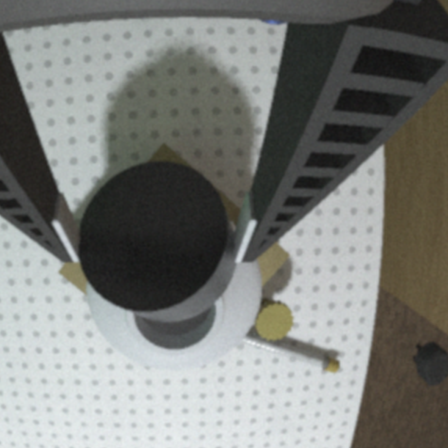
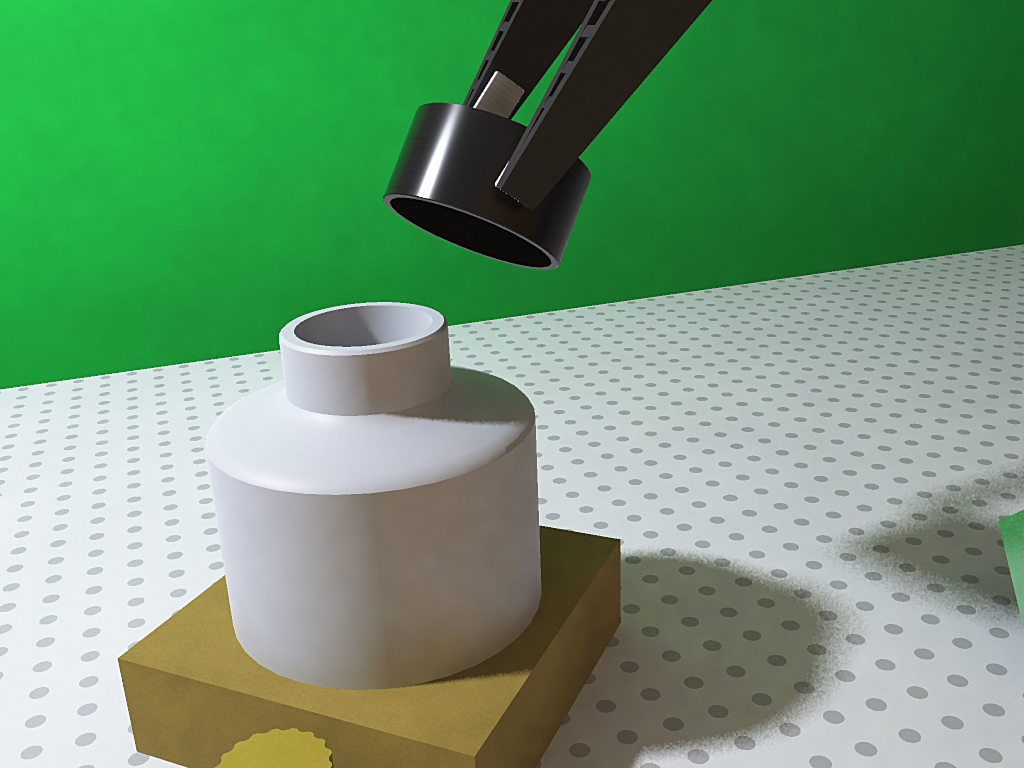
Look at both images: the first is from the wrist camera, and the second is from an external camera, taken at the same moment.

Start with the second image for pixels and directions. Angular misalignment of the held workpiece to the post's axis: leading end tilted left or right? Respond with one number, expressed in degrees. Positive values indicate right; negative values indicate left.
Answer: -25

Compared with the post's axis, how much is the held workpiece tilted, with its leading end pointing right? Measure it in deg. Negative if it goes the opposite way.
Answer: -25

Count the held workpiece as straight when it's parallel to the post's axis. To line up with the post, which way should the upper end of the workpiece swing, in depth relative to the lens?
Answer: Toward the lens

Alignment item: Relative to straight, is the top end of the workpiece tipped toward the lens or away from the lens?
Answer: The top end is tipped 23° away from the lens.

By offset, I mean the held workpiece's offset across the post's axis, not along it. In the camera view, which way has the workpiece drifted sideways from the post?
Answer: To the right

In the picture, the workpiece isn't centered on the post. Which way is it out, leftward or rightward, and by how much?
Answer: Rightward, 33 mm

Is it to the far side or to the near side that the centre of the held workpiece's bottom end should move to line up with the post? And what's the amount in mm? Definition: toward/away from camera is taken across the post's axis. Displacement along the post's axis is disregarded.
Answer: 9 mm to the near side

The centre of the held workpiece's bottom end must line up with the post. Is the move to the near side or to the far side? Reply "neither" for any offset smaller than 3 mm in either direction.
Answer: near side
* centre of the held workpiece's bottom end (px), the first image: (169, 254)
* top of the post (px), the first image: (174, 312)
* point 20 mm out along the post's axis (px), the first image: (175, 329)
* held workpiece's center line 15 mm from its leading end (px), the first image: (158, 242)
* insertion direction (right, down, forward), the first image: [0.09, -0.22, 0.97]
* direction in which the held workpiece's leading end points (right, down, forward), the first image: [0.35, 0.28, 0.89]
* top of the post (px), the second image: (363, 324)
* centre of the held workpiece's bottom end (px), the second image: (470, 234)
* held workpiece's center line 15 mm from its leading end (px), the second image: (488, 186)
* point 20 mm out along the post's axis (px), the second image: (357, 256)
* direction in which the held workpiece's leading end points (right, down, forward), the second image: [-0.35, 0.94, -0.07]
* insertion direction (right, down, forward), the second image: [0.04, 0.94, 0.35]
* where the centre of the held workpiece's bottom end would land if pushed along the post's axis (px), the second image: (474, 308)
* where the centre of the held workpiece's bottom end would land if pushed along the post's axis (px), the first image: (170, 242)
